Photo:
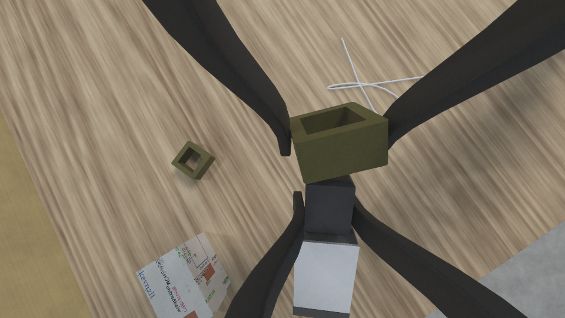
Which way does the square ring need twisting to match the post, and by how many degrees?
Clockwise, 10°

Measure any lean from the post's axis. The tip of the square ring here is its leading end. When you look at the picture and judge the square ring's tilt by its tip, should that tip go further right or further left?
The tip should go further left.

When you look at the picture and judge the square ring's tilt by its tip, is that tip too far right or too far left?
The tip is too far right.

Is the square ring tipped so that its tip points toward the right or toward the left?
Its tip points toward the right.

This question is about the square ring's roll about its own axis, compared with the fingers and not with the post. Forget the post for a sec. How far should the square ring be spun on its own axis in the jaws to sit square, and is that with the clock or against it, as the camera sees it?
11 degrees with the clock

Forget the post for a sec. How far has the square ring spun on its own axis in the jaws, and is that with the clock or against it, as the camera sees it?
11 degrees against the clock

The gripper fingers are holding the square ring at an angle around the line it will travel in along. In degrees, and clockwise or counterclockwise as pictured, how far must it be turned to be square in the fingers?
11 degrees, clockwise

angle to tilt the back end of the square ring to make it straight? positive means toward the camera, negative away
-12°

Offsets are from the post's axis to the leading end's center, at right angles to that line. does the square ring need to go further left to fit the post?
yes
